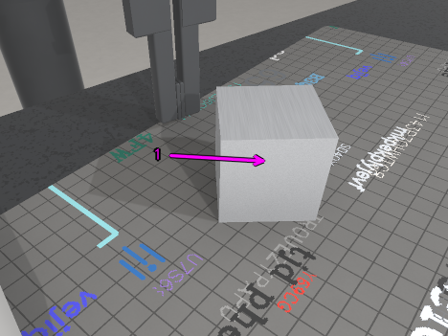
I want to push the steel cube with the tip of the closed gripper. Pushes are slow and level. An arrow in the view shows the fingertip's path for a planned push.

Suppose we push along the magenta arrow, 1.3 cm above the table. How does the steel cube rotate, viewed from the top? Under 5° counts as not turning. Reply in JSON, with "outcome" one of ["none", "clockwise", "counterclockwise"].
{"outcome": "clockwise"}
